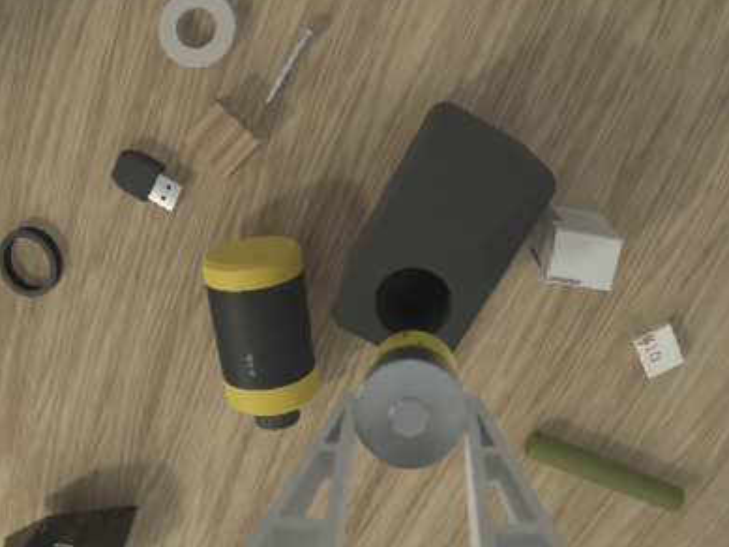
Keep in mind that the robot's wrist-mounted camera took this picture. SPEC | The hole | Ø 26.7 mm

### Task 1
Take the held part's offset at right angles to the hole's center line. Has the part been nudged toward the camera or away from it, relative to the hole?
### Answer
Away from it
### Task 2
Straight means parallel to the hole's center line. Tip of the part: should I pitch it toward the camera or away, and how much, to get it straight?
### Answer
Toward, 17°
